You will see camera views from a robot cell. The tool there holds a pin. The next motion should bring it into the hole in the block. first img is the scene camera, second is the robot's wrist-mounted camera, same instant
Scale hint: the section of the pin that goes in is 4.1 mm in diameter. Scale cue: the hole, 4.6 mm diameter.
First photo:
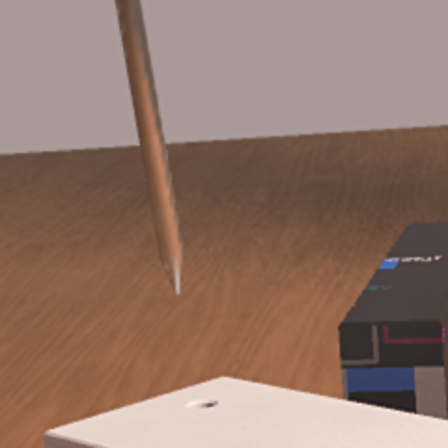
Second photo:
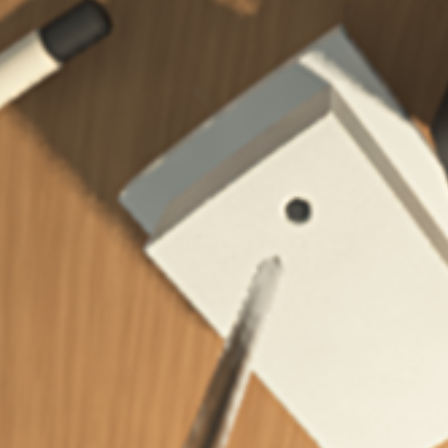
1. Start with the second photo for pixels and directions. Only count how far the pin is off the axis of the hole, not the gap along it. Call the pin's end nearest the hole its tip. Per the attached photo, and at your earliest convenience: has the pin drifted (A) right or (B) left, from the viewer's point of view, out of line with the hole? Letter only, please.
B
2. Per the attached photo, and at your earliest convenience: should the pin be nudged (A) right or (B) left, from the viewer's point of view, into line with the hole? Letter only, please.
A
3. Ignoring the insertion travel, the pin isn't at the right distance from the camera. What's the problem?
It's too far from the camera.
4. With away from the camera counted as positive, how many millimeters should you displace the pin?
-1.4 mm
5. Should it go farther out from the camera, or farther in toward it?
Farther in toward the camera, 1.4 mm.
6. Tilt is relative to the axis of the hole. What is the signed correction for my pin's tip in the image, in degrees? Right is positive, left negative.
-4°
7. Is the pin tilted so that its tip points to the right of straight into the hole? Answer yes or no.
yes
